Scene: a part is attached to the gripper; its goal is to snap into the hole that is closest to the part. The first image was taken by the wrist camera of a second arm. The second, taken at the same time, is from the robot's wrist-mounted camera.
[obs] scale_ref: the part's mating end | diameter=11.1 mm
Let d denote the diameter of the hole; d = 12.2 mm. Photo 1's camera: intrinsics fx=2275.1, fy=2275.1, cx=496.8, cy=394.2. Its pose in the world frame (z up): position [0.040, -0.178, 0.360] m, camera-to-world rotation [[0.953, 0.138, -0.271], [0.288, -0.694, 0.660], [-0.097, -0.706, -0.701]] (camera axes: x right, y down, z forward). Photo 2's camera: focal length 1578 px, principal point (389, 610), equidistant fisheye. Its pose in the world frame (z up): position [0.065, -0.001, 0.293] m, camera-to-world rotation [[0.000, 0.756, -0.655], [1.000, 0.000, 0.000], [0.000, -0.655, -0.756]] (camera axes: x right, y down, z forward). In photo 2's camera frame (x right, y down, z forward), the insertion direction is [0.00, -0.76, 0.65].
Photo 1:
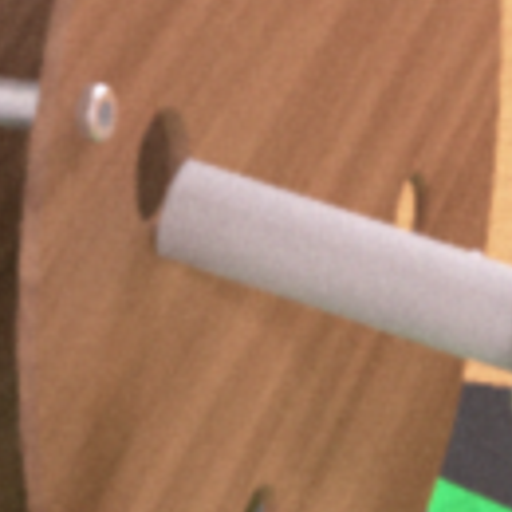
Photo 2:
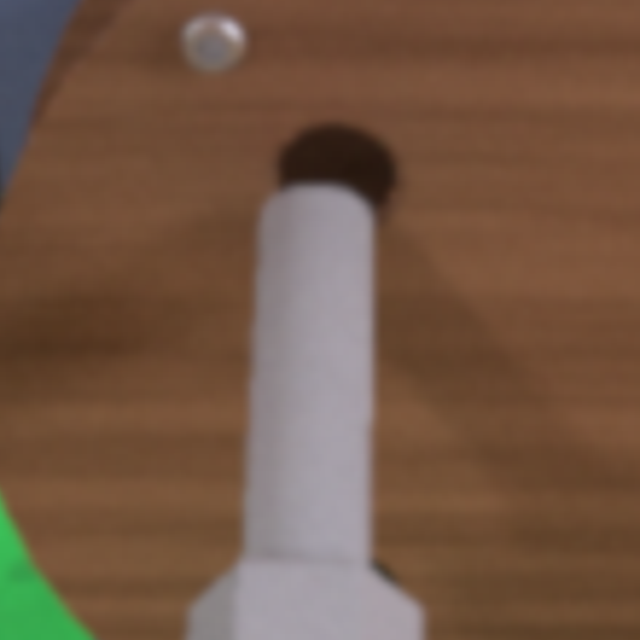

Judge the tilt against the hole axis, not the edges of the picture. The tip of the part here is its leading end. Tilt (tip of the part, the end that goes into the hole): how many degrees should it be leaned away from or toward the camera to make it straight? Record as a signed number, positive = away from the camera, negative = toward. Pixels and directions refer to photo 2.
15°
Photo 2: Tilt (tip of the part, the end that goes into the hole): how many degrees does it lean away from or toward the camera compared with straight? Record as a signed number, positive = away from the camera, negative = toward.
-15°
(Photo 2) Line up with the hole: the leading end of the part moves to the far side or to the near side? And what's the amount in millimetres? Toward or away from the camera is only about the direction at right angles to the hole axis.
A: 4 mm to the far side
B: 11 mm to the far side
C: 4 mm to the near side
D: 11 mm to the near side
C
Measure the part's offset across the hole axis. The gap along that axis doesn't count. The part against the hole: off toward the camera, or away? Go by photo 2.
away
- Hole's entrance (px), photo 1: (163, 170)
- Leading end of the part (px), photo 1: (176, 207)
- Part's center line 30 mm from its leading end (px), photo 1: (432, 293)
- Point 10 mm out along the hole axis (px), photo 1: (247, 180)
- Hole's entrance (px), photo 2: (335, 182)
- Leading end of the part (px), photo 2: (316, 221)
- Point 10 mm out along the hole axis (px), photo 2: (332, 241)
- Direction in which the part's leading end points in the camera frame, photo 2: [0.00, -0.90, 0.43]
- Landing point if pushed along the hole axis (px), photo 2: (316, 212)
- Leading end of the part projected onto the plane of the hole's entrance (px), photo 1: (163, 206)
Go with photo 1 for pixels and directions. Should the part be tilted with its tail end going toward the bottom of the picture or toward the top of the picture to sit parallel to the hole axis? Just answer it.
Up
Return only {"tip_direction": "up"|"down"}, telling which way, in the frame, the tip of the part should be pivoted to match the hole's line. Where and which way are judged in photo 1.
{"tip_direction": "down"}
